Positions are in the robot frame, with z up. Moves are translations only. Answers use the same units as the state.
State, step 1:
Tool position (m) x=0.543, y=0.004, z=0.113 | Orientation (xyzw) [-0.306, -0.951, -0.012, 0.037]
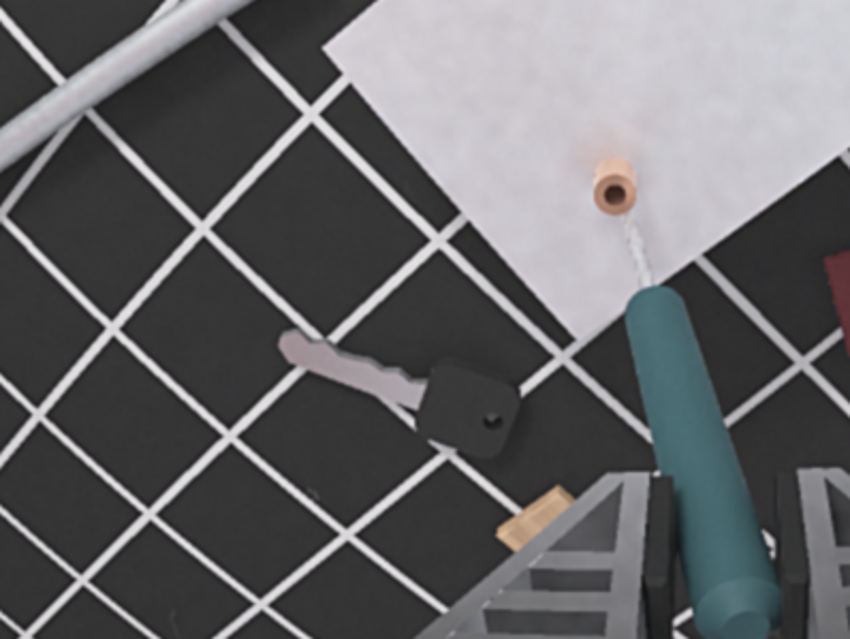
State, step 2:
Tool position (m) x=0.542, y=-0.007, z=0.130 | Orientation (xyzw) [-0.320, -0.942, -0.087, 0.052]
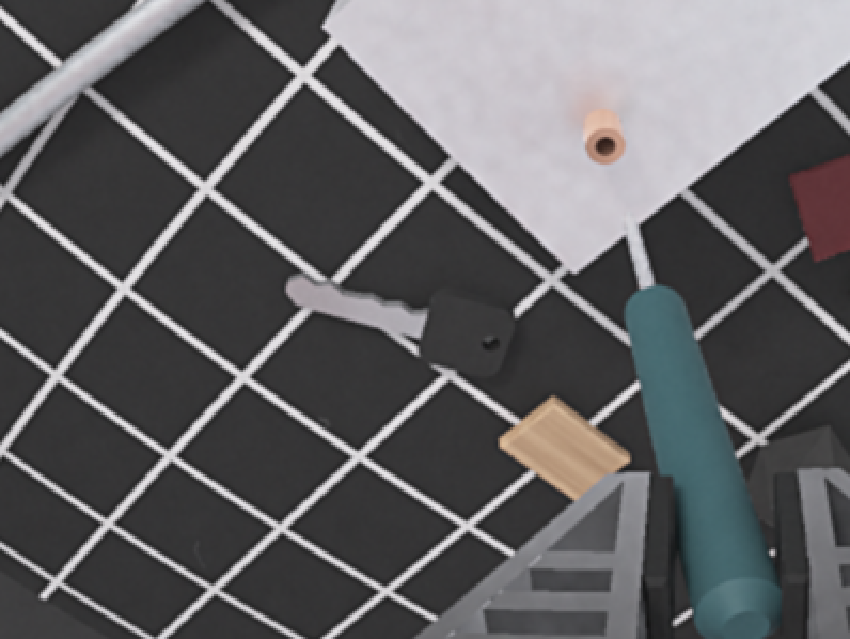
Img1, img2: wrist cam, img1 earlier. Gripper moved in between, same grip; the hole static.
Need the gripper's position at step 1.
x=0.543, y=0.004, z=0.113

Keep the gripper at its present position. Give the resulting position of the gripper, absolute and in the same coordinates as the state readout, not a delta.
x=0.542, y=-0.007, z=0.130
